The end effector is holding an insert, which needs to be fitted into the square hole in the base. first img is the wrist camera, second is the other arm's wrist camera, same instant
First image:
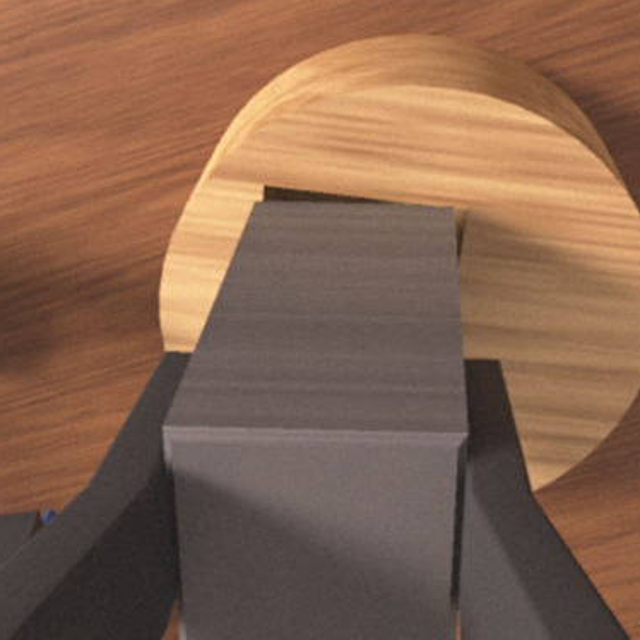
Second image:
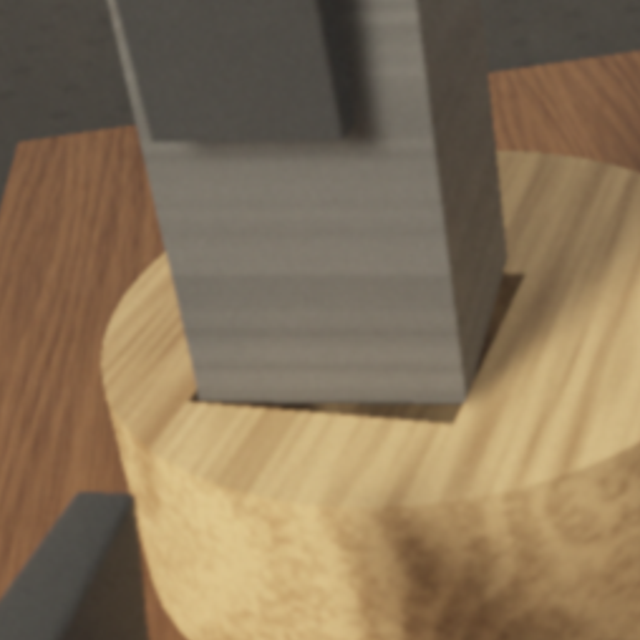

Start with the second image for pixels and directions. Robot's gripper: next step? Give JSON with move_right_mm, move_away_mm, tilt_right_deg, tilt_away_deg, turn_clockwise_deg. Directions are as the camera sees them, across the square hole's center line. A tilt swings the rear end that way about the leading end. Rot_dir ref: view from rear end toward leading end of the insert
{"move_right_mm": 0.1, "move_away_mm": -0.1, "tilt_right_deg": 0, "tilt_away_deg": 1, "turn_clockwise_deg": 6}

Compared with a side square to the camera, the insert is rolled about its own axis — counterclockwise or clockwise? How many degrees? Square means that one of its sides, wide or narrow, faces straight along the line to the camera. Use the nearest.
19° clockwise
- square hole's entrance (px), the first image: x=354, y=286
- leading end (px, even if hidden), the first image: x=354, y=287
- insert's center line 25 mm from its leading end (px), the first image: x=343, y=366
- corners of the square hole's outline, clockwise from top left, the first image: x=263, y=184, x=468, y=209, x=438, y=380, x=247, y=359
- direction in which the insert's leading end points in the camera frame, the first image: [-0.01, -0.35, 0.94]
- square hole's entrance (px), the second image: x=366, y=334
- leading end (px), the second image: x=365, y=331
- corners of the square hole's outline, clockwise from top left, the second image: x=295, y=259, x=526, y=274, x=453, y=424, x=186, y=402
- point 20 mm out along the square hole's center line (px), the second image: x=348, y=210
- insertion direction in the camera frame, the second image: [0.05, 0.90, 0.44]
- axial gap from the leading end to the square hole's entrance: 0.5 mm
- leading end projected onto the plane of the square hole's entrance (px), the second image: x=365, y=334
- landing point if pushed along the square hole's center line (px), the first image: x=354, y=286
